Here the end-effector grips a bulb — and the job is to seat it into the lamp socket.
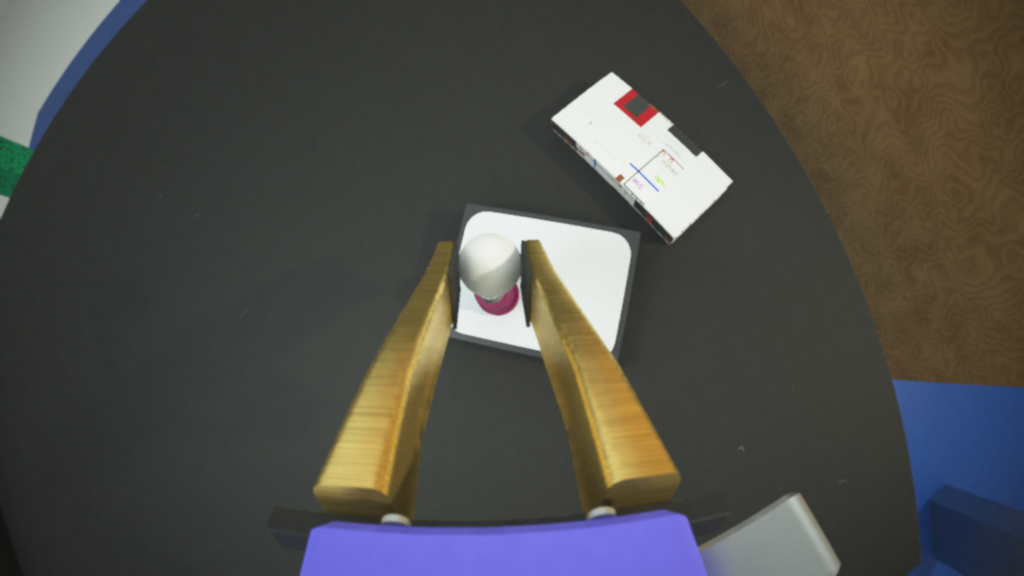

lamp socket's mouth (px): x=491, y=290
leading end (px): x=490, y=287
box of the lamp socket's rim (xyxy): [478, 277, 504, 303]
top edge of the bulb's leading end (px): x=490, y=276
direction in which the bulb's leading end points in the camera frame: [-0.04, 0.33, 0.94]
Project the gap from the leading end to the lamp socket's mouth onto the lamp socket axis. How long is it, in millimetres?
Hard to tell from nearly end-on: probably 13 to 35 mm. A side view would help.
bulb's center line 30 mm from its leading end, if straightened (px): x=473, y=277
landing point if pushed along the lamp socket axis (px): x=498, y=292
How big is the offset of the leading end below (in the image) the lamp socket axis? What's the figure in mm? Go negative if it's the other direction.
1.2
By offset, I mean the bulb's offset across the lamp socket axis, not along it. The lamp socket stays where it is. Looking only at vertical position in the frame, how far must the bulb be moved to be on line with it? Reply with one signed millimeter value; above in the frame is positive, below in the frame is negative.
+1.2 mm
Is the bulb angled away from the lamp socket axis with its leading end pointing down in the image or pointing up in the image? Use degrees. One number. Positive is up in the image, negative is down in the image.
-12
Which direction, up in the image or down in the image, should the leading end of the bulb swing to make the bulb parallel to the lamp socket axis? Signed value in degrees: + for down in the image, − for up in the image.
-12
